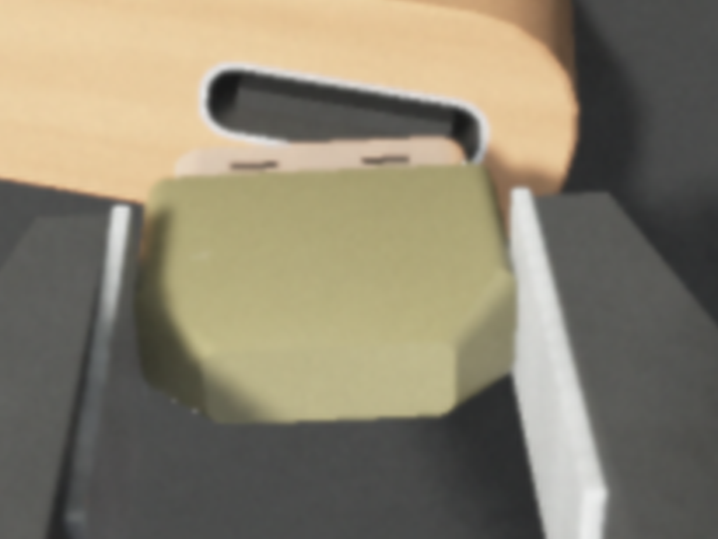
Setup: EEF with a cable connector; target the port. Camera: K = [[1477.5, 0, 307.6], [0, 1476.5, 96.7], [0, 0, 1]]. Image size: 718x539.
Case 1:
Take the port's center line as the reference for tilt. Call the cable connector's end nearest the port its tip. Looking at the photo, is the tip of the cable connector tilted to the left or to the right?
To the left.

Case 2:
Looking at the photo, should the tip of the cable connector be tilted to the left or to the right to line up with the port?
To the right.

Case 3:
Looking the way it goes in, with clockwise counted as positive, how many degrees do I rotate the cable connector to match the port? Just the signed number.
+9

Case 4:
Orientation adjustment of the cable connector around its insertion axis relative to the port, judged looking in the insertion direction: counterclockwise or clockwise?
clockwise

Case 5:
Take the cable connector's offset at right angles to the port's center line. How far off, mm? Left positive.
1 mm

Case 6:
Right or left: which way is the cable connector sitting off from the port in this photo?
left

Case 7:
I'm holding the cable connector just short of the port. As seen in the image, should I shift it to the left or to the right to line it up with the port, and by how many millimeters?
To the right, 1 mm
